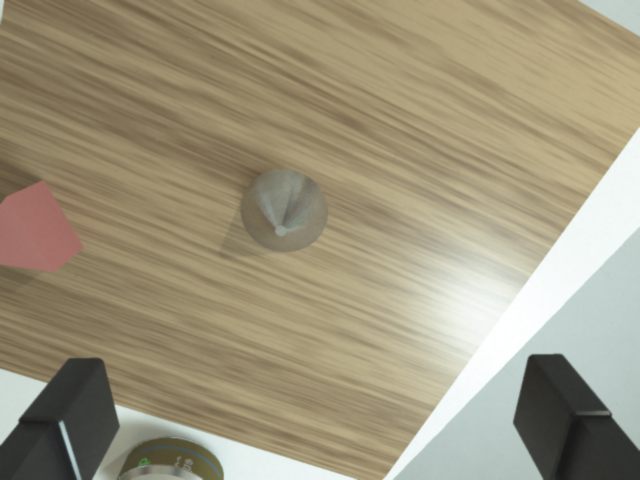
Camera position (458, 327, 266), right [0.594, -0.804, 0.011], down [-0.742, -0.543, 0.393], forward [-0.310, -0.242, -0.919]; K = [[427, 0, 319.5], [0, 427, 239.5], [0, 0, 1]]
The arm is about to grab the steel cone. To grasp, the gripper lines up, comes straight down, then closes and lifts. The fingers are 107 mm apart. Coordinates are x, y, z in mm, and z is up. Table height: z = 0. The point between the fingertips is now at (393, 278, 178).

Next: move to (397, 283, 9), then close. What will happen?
It slips out of the fingers as they lift.

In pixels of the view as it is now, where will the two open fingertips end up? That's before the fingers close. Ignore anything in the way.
(226, 188) and (398, 187)
